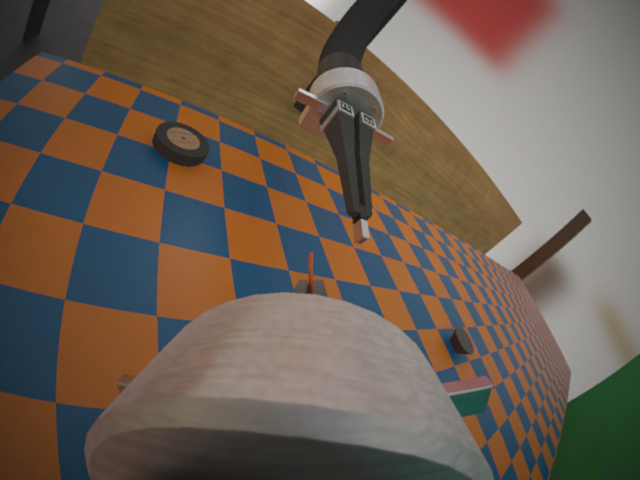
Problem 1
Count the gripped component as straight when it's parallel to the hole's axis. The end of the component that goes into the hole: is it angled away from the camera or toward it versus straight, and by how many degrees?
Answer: Toward the camera, 6.1°
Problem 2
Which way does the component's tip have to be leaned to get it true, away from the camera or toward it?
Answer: Away
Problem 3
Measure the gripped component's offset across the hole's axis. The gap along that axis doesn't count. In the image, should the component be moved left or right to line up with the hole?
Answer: Right
